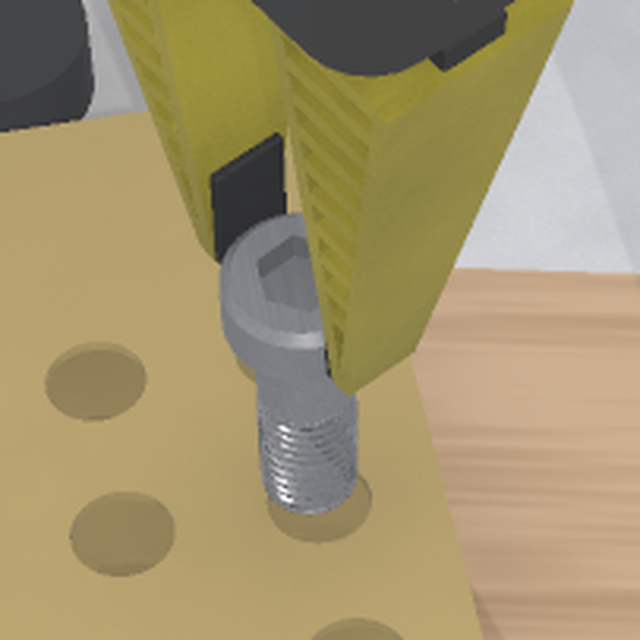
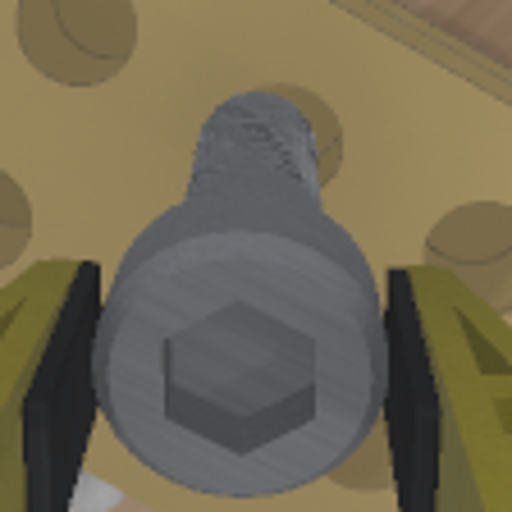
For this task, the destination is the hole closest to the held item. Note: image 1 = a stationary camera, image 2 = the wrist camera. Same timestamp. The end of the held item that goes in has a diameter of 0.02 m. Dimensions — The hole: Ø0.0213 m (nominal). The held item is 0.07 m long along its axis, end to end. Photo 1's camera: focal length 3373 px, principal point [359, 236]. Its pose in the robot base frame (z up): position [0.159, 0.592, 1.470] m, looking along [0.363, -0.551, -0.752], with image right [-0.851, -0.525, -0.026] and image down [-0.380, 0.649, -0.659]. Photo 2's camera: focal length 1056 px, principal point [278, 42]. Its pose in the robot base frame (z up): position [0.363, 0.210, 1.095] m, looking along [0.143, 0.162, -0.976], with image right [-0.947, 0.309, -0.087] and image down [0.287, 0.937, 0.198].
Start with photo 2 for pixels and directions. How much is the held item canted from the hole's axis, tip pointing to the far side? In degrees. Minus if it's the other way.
-1
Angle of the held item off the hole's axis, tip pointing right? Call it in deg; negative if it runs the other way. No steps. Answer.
-5
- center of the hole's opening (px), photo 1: [319, 500]
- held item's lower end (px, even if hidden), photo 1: [309, 475]
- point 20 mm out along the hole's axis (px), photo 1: [315, 439]
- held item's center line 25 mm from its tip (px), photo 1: [307, 407]
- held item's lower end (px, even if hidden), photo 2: [257, 146]
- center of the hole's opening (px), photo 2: [281, 143]
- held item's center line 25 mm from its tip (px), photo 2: [253, 205]
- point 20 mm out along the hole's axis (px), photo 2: [270, 181]
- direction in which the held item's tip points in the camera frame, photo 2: [0.01, -0.24, 0.97]
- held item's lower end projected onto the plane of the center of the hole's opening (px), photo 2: [260, 139]
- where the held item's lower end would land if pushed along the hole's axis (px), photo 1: [310, 487]
